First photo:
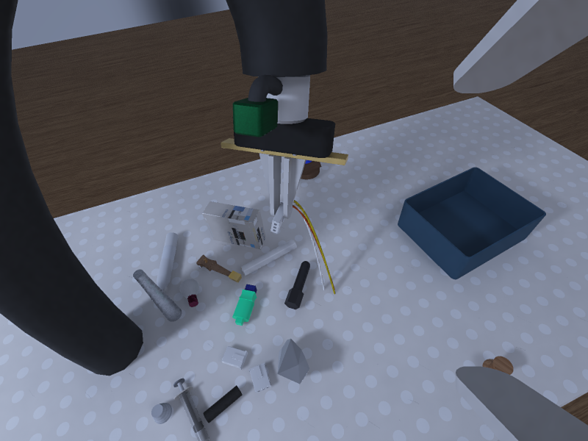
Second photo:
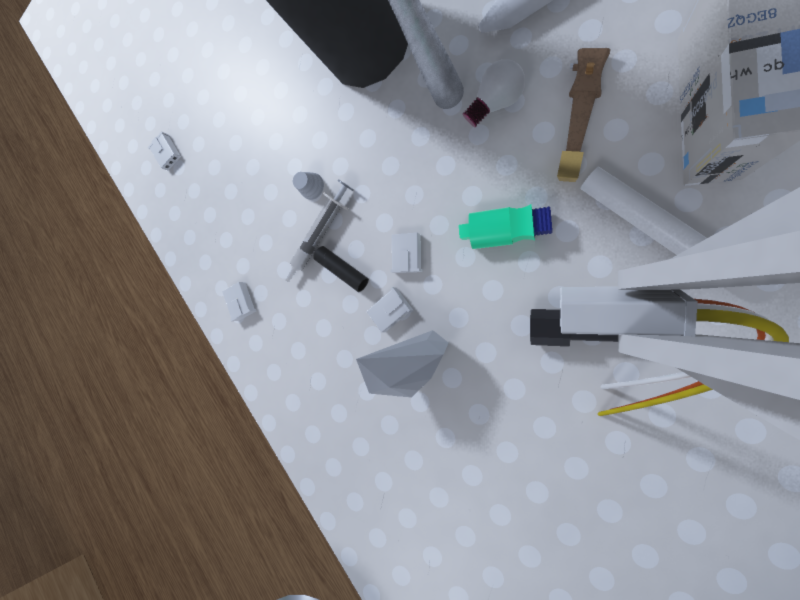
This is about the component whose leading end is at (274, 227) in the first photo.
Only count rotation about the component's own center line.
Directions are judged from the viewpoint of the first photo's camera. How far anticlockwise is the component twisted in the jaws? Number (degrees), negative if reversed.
-13
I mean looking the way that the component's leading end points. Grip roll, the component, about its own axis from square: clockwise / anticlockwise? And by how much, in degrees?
13° anticlockwise
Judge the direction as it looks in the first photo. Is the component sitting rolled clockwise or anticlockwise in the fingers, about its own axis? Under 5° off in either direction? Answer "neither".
clockwise
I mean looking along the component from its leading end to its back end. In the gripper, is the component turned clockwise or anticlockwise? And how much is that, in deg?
13° clockwise
